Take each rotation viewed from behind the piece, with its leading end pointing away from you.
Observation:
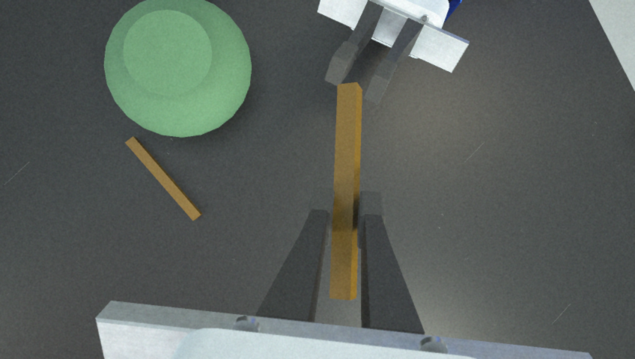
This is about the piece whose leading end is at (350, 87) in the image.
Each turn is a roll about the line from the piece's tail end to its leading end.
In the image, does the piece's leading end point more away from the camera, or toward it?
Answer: away

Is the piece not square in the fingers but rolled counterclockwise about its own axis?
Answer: yes
